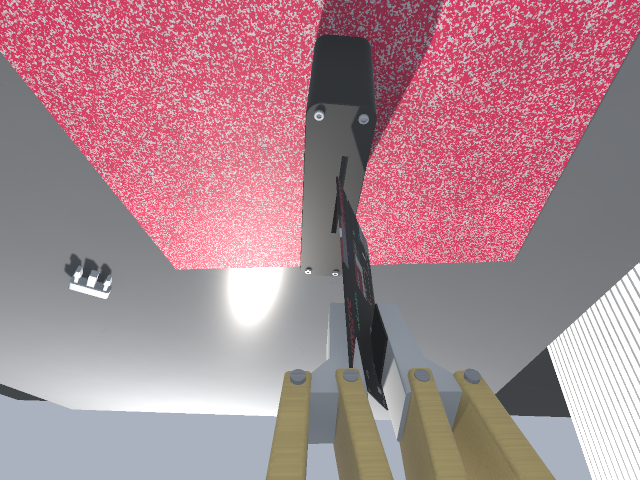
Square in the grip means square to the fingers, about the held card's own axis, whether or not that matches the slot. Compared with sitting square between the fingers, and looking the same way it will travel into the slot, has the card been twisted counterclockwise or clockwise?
counterclockwise
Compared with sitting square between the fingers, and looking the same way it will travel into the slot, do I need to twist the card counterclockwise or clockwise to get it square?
clockwise
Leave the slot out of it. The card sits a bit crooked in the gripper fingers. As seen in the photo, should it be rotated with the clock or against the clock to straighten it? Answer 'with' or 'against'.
with
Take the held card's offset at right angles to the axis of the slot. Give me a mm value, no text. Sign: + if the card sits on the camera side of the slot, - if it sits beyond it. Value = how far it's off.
-1.9
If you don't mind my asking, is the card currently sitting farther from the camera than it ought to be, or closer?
farther
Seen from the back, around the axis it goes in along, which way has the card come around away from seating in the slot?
Counterclockwise
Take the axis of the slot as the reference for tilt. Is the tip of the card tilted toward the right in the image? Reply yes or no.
no
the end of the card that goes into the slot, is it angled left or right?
left
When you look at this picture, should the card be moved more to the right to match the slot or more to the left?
left
